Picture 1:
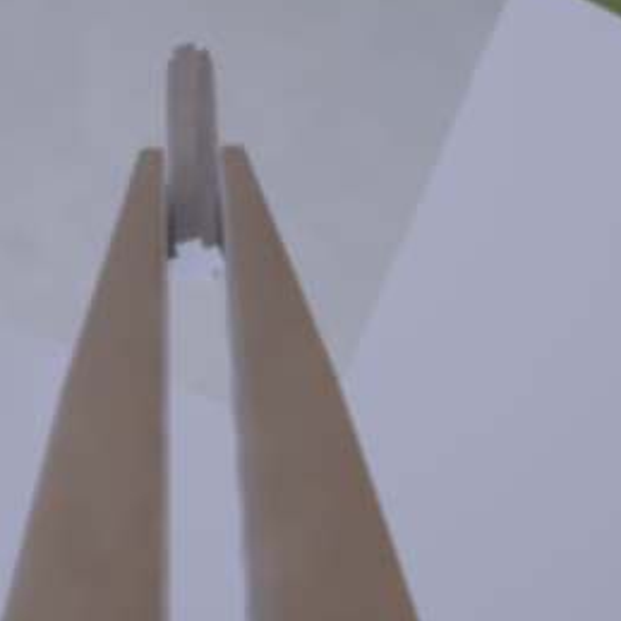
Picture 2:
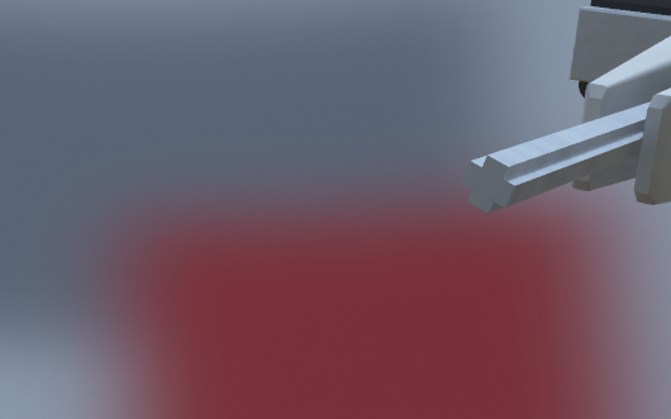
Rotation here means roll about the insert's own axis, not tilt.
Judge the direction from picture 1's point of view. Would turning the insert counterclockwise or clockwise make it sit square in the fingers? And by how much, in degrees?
Clockwise, 16.9 degrees

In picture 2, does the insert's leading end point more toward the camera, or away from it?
Toward

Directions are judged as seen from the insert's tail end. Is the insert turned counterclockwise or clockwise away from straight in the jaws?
Counterclockwise

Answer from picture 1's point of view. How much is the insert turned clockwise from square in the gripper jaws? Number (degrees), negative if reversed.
-16.9
